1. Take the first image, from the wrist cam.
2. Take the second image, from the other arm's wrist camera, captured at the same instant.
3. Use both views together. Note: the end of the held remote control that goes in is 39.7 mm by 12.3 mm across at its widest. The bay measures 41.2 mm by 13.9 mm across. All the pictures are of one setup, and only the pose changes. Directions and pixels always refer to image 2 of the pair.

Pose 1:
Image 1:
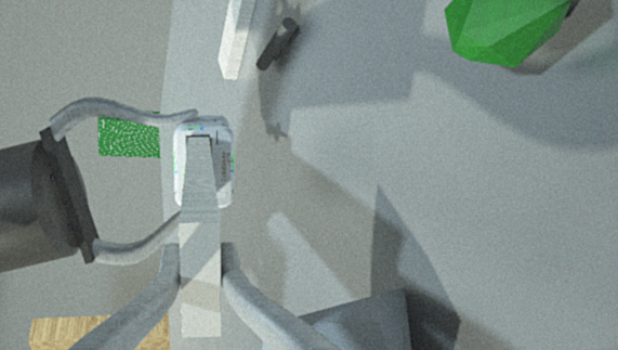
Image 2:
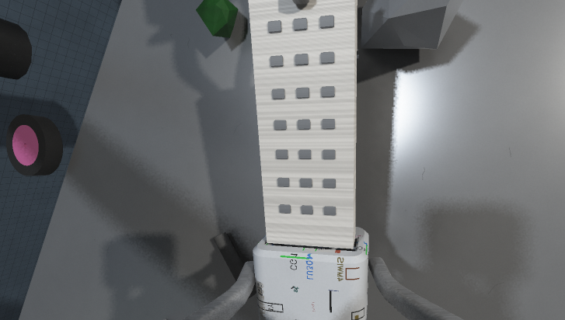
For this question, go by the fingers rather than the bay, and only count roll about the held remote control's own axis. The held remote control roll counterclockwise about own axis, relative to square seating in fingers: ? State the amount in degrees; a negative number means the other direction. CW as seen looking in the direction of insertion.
0

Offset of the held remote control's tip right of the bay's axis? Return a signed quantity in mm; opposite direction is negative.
0

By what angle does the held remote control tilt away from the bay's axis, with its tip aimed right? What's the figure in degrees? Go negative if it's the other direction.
0

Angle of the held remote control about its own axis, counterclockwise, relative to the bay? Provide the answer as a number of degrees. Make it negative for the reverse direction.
0

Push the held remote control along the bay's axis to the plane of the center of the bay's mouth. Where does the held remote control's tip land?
(311, 240)

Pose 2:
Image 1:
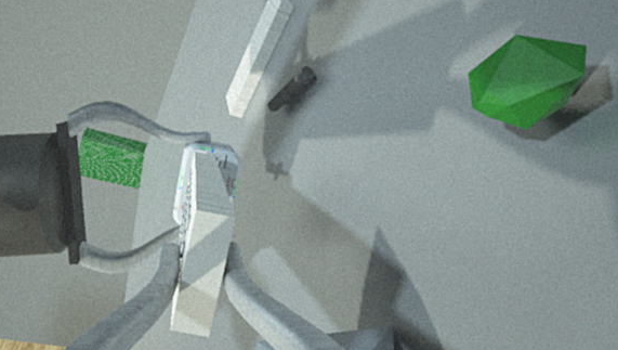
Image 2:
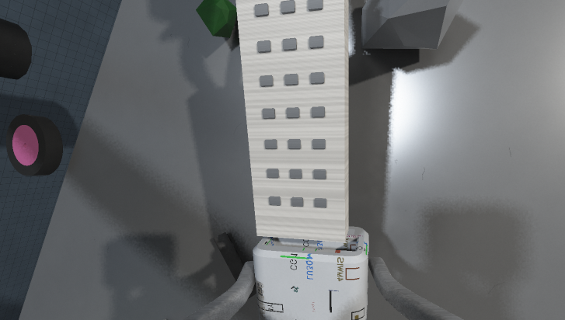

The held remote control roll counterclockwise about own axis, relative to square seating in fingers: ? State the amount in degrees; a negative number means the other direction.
-12

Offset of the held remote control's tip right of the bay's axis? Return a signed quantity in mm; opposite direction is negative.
-4

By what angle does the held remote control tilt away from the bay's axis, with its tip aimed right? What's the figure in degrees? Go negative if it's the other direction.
0

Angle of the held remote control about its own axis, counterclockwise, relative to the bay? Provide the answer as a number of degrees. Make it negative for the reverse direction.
-1

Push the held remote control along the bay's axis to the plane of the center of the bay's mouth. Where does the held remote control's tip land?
(303, 242)

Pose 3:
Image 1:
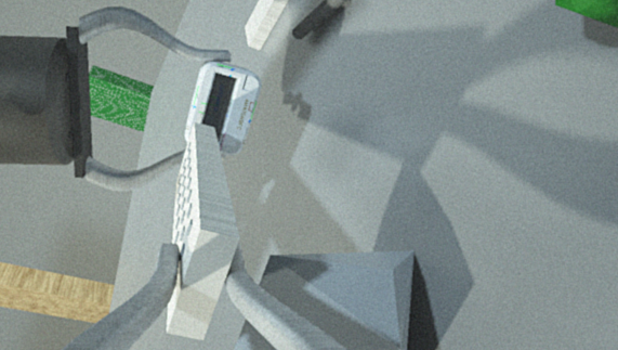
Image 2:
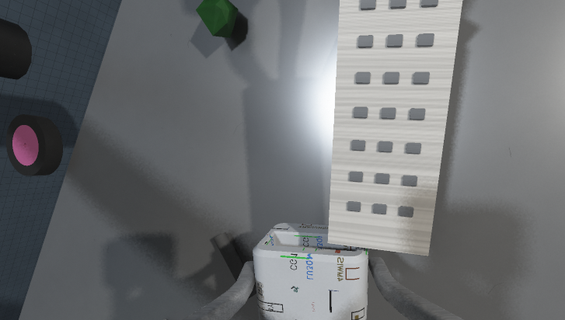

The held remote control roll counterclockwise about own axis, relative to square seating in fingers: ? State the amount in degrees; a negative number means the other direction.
-17

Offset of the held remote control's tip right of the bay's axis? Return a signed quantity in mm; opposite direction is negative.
29

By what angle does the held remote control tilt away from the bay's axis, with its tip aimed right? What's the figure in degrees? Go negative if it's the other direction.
-3

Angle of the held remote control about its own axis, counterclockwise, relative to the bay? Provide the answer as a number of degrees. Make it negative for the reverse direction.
-1

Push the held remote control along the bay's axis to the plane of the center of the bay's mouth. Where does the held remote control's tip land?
(376, 250)

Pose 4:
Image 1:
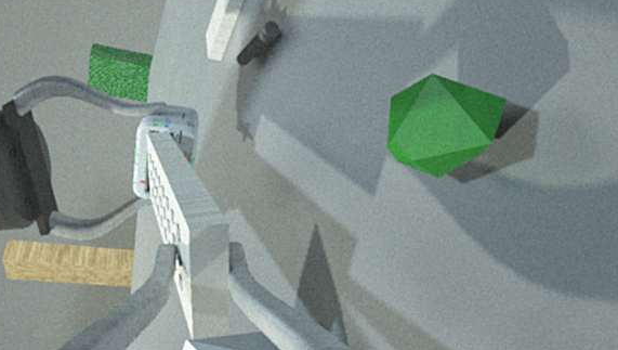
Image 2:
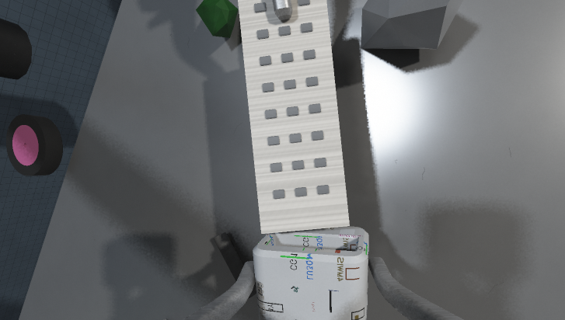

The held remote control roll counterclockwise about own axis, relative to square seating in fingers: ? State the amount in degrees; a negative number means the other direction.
1

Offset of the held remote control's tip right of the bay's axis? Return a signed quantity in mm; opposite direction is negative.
-2

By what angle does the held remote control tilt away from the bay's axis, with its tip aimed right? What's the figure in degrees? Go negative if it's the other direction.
4

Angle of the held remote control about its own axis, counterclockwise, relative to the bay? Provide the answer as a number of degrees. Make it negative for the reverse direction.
8

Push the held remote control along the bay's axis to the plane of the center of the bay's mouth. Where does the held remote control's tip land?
(307, 239)

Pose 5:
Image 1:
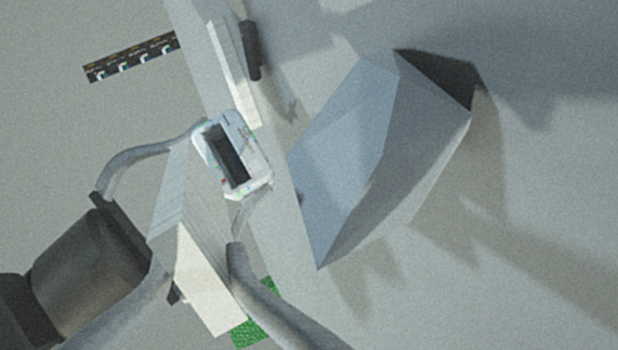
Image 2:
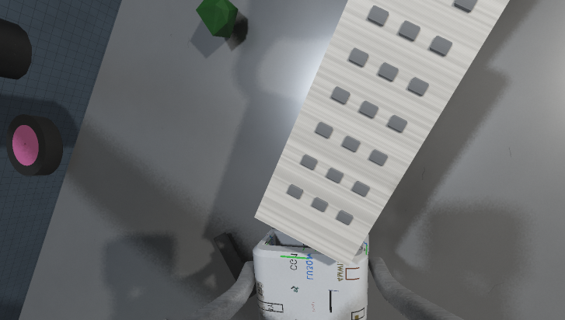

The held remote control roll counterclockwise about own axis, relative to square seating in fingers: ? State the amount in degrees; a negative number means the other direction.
31

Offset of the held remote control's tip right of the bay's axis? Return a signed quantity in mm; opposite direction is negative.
-3

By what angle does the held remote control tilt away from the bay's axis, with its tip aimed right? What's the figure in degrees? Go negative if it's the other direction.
-26

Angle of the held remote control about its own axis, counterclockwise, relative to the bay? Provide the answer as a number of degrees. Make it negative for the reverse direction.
1

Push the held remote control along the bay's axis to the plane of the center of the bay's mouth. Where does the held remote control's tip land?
(305, 259)

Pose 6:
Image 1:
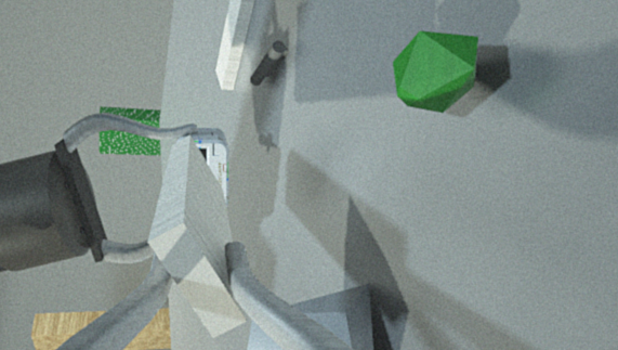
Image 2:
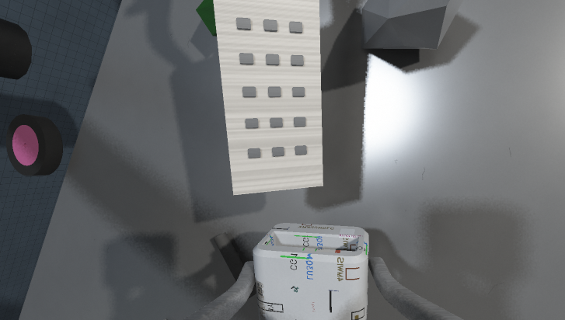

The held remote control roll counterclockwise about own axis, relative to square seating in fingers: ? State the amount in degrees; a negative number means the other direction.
29

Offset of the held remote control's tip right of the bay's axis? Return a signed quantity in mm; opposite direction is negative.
-14

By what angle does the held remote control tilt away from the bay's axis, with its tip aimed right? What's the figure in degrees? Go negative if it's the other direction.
0

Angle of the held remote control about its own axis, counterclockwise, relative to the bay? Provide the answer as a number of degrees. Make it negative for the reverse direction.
29

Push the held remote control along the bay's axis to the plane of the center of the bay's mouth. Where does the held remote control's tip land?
(281, 237)
